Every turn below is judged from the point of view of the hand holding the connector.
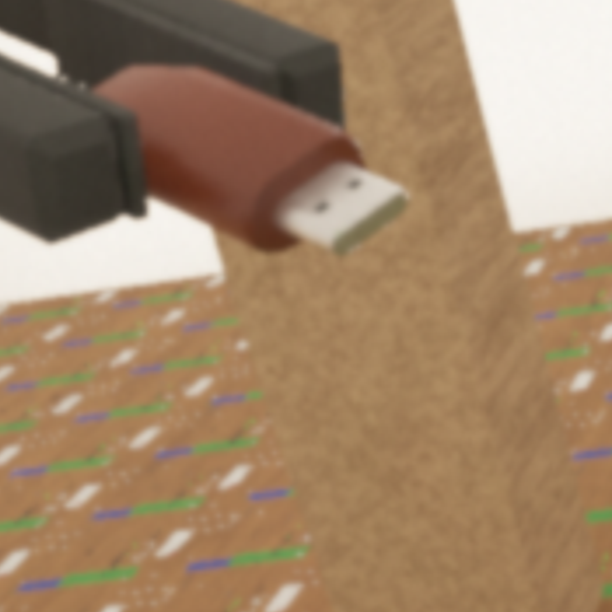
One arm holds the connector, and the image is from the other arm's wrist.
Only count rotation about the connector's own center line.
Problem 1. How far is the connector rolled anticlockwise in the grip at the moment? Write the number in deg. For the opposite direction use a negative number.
-14
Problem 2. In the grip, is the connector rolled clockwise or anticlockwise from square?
Clockwise
